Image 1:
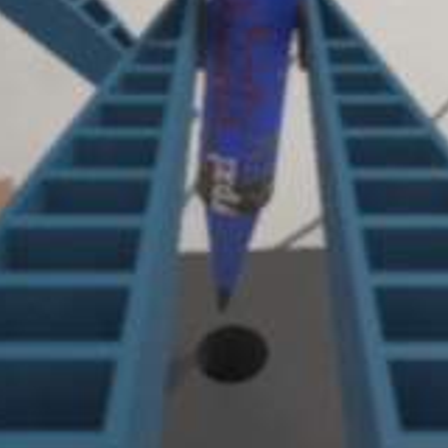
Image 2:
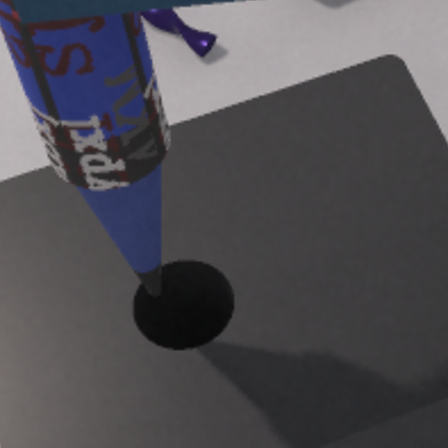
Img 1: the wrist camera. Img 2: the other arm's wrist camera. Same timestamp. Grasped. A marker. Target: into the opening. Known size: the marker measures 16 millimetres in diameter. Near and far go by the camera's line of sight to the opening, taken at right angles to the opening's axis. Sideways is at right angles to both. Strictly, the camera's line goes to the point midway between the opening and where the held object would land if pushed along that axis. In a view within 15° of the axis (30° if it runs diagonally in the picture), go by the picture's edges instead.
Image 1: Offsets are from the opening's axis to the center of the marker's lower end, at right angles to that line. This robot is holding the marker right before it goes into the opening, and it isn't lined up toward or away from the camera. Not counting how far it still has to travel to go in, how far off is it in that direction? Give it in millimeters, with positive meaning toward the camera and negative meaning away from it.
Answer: -3.9 mm
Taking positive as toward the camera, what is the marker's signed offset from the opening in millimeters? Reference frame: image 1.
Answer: -3.9 mm
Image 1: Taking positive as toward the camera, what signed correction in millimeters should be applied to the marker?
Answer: +3.9 mm
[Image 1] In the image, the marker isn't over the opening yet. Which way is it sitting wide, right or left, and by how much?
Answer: Left, 1.5 mm
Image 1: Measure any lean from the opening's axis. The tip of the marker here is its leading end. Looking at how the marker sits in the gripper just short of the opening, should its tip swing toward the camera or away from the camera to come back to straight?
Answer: Its tip should swing 1.7° toward the camera.
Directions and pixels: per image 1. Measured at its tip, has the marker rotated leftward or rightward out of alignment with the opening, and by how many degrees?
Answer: Leftward, 7.0°
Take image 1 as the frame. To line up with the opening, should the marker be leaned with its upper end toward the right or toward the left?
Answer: Its upper end should be leaned toward the left.
